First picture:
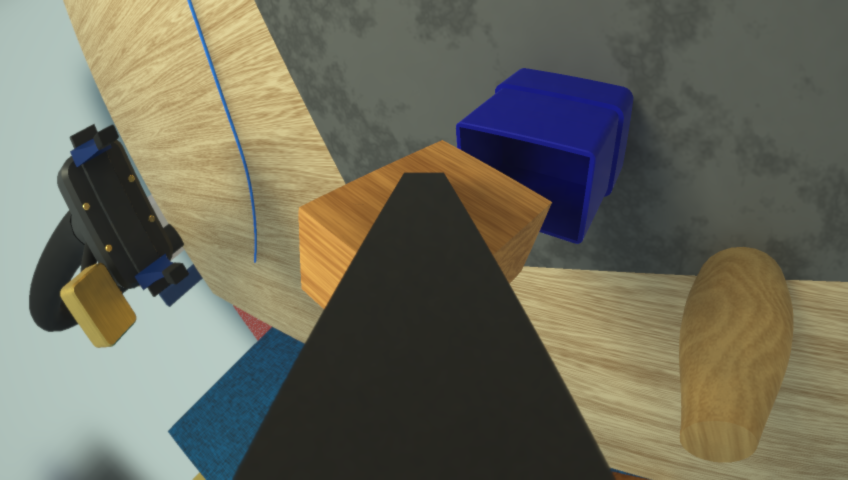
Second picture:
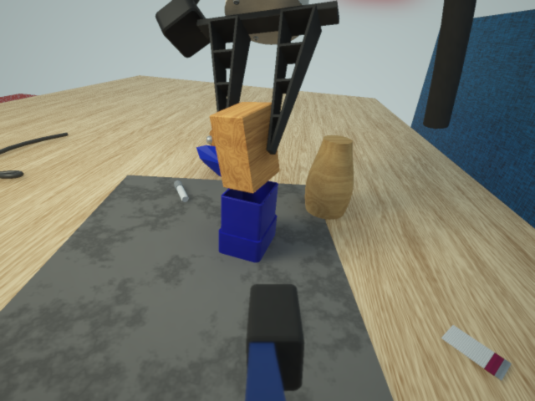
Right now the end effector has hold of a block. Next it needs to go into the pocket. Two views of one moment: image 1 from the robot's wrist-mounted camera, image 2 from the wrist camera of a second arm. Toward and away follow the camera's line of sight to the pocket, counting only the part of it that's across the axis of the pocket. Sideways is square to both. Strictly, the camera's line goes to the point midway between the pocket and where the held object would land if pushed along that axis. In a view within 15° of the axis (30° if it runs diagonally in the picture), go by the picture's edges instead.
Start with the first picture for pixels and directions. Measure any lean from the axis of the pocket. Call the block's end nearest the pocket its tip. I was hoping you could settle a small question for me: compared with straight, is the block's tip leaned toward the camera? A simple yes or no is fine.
No
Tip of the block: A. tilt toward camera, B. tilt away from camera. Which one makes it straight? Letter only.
A
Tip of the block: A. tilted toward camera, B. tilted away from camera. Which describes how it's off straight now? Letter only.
B
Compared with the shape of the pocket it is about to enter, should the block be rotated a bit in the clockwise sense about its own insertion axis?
No
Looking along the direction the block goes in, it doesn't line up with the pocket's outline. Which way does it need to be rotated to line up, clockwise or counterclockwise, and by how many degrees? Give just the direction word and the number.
counterclockwise 12.8
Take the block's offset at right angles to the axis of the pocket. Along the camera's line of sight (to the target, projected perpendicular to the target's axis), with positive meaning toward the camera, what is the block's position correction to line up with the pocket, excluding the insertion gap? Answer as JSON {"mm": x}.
{"mm": 6.6}
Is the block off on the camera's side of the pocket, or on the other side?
the other side
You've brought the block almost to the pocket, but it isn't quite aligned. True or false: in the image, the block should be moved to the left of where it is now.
False
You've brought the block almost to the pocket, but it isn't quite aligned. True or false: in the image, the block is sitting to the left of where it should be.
True
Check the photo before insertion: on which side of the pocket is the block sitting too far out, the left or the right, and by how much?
The left, 4.8 mm
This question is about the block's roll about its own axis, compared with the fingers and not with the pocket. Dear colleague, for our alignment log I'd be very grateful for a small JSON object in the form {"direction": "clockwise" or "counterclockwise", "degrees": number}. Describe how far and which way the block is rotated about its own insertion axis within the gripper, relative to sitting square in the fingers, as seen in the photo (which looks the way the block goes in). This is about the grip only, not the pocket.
{"direction": "clockwise", "degrees": 12.5}
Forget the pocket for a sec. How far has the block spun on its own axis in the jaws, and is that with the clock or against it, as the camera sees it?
12.5 degrees with the clock
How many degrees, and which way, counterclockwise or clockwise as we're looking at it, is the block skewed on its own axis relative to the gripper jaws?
12.5 degrees clockwise
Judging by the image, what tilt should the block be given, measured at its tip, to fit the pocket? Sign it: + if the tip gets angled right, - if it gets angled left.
-9.0°
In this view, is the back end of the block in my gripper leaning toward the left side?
Yes
